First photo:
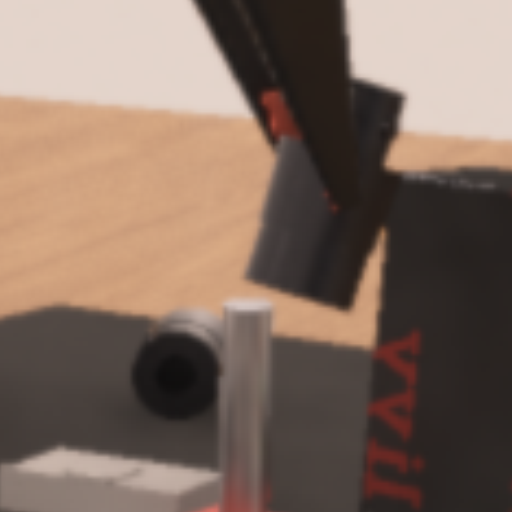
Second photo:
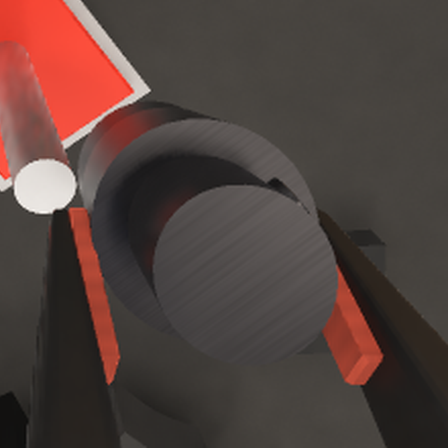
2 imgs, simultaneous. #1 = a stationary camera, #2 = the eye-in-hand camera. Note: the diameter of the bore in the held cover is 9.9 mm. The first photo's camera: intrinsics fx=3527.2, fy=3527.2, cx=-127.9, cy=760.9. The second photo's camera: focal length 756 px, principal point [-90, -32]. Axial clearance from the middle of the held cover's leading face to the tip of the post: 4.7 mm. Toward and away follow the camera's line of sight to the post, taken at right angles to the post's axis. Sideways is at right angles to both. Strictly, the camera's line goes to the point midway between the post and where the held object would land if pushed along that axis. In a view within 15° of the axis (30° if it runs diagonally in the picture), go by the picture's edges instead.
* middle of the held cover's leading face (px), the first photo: [296, 296]
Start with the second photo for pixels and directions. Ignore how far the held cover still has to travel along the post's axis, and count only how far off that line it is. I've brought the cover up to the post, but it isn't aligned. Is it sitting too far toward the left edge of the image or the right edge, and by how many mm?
The right edge, 15.5 mm
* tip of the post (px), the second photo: [44, 186]
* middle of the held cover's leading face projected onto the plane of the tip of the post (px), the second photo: [143, 158]
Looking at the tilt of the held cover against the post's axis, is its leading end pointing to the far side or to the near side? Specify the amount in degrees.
far side, 20.8 degrees
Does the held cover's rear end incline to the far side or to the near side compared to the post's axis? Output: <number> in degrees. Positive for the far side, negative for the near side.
-20.8
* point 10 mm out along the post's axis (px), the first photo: [249, 253]
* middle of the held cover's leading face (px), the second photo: [152, 174]
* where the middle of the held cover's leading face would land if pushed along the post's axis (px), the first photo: [295, 320]
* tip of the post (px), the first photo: [248, 304]
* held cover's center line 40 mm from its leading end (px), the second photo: [238, 267]
